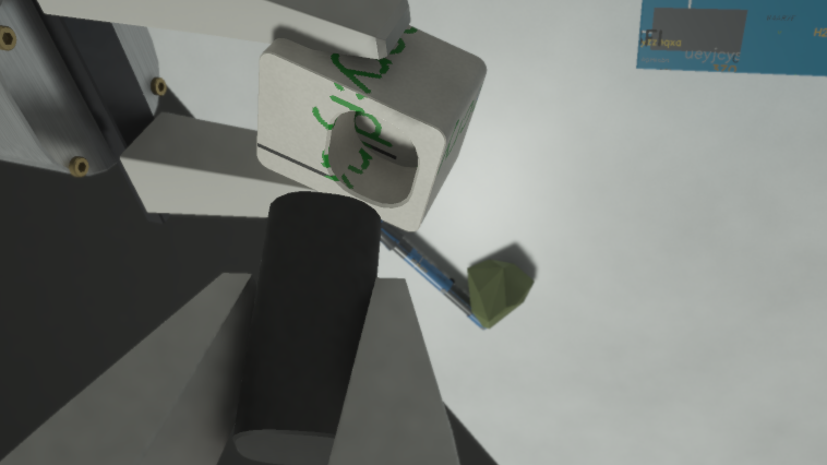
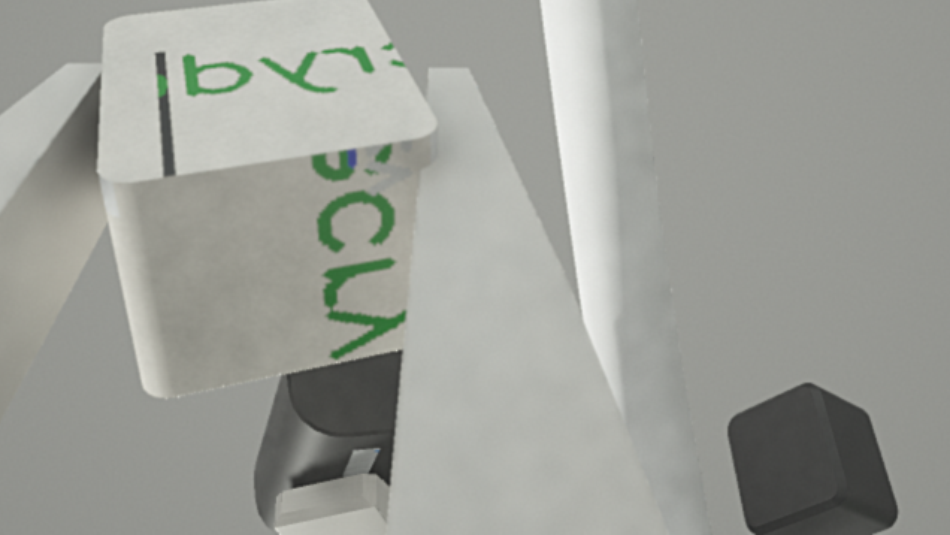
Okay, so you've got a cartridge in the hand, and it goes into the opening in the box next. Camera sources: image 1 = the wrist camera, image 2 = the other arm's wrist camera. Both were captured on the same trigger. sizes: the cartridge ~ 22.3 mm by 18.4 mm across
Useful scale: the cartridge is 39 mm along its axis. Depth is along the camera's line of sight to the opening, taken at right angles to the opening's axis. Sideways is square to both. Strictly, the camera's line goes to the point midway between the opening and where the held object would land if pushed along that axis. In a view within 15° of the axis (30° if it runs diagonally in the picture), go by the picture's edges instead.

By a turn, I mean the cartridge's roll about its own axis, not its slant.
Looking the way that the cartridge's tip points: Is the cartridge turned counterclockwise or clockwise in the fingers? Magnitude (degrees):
10 deg clockwise

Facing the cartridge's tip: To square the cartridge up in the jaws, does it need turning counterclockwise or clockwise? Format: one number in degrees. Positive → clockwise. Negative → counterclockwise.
10

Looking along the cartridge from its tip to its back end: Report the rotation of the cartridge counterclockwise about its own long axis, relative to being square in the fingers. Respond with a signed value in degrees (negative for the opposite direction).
10
